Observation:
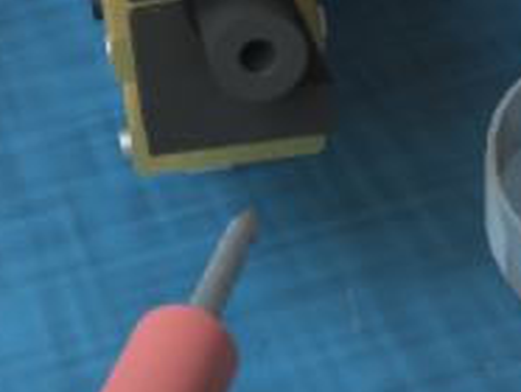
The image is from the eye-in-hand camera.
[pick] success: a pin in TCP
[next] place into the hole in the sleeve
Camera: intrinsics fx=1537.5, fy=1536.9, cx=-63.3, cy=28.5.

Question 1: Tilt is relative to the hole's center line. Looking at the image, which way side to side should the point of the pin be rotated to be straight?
Left
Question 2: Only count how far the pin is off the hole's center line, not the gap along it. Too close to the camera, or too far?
Too far.
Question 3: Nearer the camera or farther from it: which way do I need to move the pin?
Nearer the camera.
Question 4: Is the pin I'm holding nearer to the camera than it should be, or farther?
It's farther than it should be.
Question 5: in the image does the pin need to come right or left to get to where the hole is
right
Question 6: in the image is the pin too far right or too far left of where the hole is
too far left
